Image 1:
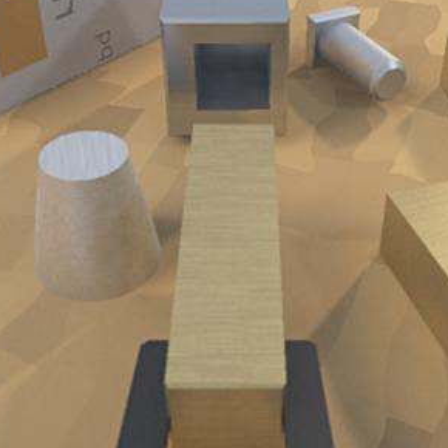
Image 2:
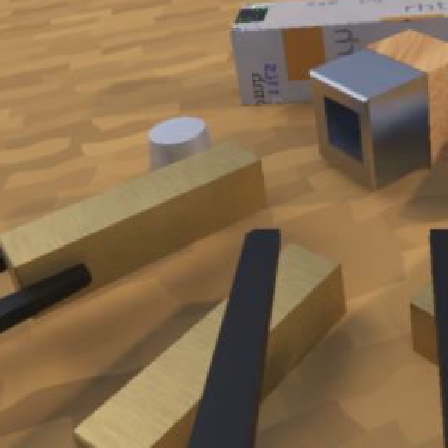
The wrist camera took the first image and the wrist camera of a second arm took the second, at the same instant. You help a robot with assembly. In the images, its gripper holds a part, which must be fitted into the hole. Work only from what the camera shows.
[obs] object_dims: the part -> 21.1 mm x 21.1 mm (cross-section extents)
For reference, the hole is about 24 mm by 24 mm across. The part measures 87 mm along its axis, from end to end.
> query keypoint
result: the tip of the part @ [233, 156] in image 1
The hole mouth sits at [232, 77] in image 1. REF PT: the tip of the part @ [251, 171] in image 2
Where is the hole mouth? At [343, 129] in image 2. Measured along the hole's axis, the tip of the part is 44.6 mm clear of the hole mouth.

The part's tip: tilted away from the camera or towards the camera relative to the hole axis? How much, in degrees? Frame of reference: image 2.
0°
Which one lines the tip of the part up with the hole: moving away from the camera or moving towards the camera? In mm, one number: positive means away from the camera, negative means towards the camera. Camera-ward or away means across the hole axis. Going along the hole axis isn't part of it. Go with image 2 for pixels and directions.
0.6
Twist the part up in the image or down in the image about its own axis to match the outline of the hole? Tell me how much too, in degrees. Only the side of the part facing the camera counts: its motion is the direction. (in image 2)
0°
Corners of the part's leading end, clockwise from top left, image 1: [195, 125], [271, 125], [269, 185], [198, 185]
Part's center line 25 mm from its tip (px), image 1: [232, 213]
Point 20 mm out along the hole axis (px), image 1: [232, 109]
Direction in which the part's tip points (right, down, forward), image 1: [0.00, -0.59, 0.81]
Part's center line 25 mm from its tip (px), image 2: [191, 198]
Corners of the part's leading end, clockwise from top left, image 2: [234, 140], [261, 159], [268, 204], [242, 183]
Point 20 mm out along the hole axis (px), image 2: [303, 147]
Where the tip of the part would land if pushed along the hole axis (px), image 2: [344, 129]
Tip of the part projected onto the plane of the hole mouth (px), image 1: [234, 76]
